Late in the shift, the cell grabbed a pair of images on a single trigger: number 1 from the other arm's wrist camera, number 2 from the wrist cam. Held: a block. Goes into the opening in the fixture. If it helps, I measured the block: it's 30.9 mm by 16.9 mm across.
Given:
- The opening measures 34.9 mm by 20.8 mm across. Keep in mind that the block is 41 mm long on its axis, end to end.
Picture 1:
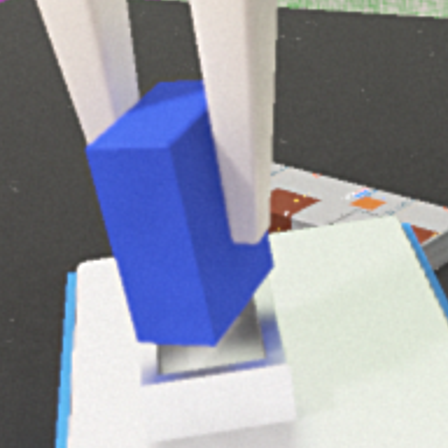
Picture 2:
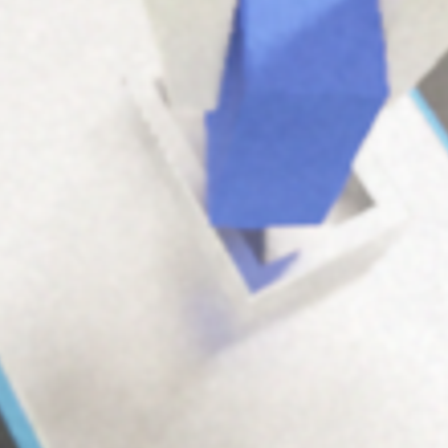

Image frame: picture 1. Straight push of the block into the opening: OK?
No. Tilt the block's upper end 4 deg right, pivoting on its bottom. Roll it 28 deg counterclockwise, as seen from its upper end. Then guide it straight in.
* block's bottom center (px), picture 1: (208, 305)
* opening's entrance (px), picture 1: (206, 323)
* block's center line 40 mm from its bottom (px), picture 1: (164, 117)
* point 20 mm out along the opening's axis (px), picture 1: (192, 232)
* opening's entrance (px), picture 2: (262, 142)
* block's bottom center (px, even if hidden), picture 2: (260, 134)
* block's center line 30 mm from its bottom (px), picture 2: (295, 28)
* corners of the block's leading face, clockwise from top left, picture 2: (205, 47), (306, 50), (317, 226), (210, 224)
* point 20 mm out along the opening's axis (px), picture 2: (276, 82)
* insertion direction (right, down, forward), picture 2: [0.00, 0.36, 0.93]
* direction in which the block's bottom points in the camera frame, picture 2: [-0.06, 0.40, 0.91]
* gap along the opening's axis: 3.9 mm
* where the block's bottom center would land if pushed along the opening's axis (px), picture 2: (257, 144)
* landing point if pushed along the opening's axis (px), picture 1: (211, 322)
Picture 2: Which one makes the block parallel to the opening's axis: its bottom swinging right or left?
right
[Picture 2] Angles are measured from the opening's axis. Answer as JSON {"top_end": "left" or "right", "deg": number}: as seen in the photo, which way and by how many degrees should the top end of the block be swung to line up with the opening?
{"top_end": "left", "deg": 3}
